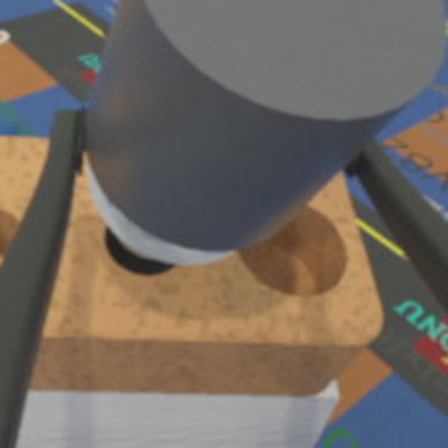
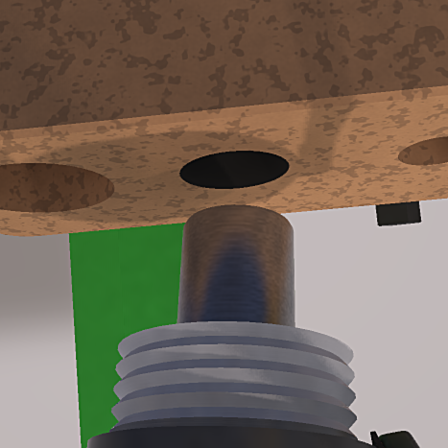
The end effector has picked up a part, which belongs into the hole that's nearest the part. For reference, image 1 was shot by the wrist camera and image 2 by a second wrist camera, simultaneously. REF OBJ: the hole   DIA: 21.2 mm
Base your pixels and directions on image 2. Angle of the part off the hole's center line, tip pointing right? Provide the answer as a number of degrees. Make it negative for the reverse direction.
5

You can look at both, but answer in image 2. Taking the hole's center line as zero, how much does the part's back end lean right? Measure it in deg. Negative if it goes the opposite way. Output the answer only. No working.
-5

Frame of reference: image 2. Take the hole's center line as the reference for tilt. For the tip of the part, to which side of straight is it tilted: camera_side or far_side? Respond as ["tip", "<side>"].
["tip", "far_side"]

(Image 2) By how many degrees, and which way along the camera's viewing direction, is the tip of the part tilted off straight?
8° away from the camera

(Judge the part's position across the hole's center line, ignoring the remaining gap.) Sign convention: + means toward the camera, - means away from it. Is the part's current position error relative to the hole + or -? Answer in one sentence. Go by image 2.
The error is +.

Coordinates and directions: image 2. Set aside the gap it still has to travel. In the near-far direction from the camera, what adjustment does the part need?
Move it farther from the camera.
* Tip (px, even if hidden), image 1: (151,220)
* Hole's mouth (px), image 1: (144,239)
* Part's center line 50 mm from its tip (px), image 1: (216,111)
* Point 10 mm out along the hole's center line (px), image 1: (150,218)
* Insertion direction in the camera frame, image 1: [-0.09, 0.63, 0.77]
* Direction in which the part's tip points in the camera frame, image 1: [-0.17, 0.50, 0.85]
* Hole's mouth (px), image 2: (234,171)
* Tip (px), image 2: (238,227)
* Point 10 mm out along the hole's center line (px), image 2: (238,221)
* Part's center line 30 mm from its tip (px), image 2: (234,394)
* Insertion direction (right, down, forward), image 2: [-0.07, -0.93, 0.36]
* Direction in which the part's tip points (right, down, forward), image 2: [0.03, -0.87, 0.49]
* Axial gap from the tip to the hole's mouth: 12 mm
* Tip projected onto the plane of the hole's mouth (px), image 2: (233,167)
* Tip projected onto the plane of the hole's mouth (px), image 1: (144,245)

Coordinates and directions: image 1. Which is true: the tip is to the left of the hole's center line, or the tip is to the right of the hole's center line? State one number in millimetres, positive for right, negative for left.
0
